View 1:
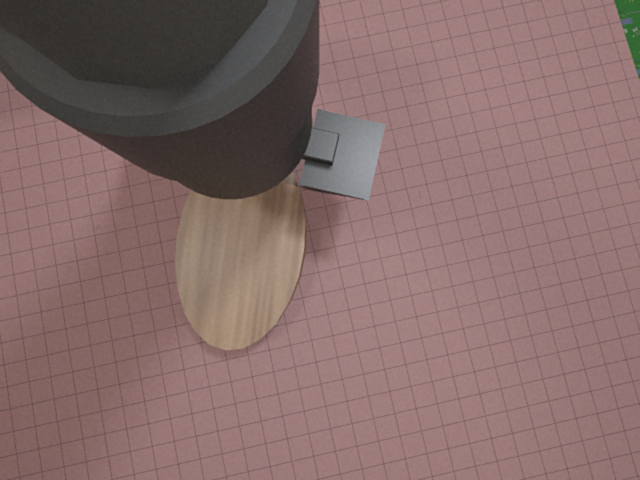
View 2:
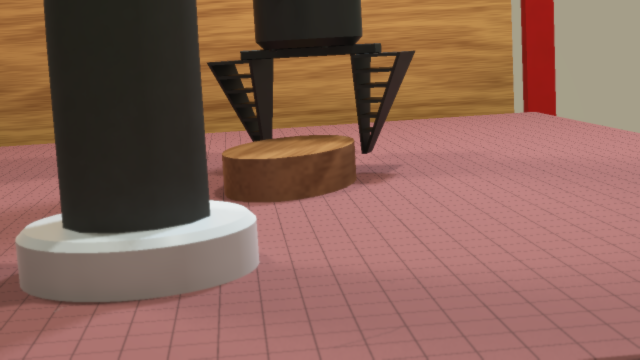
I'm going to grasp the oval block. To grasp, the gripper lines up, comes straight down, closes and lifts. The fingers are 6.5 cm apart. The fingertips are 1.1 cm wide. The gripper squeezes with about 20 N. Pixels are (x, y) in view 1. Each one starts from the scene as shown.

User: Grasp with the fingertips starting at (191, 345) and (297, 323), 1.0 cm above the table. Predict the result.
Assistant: It slips out as the fingers close.

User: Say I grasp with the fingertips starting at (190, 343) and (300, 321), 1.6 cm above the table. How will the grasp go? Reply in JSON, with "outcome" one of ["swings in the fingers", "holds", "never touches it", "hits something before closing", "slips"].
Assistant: {"outcome": "slips"}
